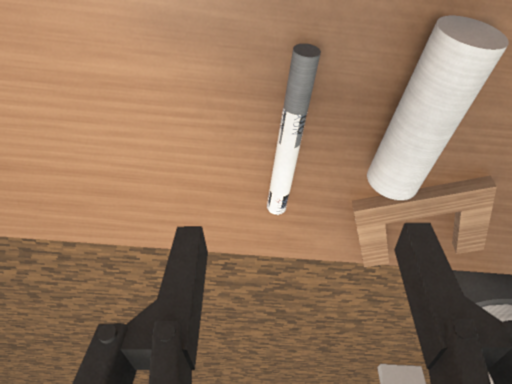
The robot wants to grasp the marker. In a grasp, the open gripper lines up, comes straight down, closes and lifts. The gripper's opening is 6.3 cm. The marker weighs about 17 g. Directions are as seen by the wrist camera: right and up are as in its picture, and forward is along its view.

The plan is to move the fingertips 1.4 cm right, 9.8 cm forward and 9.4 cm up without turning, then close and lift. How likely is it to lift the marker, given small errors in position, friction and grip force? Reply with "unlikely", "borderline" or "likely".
borderline

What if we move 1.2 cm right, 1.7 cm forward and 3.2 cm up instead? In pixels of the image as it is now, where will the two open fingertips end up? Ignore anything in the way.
[243, 149] and [415, 145]

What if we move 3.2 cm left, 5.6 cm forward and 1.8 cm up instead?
[151, 187] and [286, 184]

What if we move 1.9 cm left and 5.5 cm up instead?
[146, 72] and [338, 66]

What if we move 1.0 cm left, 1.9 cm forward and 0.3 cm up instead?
[186, 225] and [354, 223]

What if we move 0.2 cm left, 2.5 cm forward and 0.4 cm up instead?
[207, 223] and [370, 220]

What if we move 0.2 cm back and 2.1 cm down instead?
[204, 306] and [400, 304]

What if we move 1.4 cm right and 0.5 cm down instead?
[249, 254] and [443, 251]
